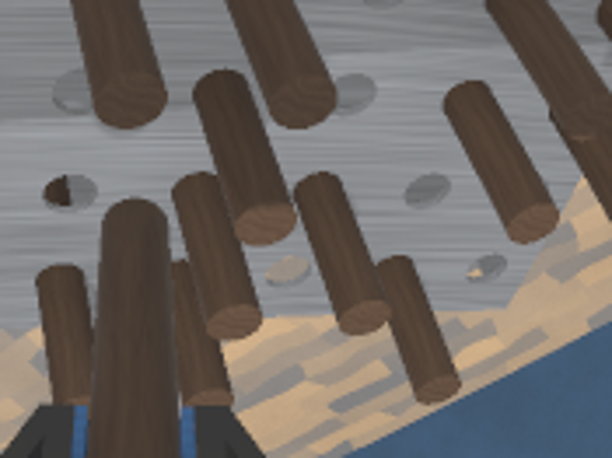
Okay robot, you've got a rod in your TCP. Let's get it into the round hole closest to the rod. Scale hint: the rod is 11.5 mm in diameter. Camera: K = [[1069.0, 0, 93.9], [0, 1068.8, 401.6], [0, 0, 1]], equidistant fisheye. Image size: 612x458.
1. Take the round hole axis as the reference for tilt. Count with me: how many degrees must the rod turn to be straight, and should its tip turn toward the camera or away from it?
21 degrees, toward the camera.
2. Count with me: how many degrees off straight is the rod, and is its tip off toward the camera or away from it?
21 degrees, away from the camera.
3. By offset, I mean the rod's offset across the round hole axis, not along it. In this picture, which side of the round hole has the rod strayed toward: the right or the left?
It has strayed toward the right.
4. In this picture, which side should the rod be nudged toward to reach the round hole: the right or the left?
It should be nudged toward the left.
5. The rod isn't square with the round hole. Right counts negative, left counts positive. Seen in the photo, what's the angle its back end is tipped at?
6°
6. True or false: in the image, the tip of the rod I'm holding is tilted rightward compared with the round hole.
True
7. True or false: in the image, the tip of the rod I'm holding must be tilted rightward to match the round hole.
False
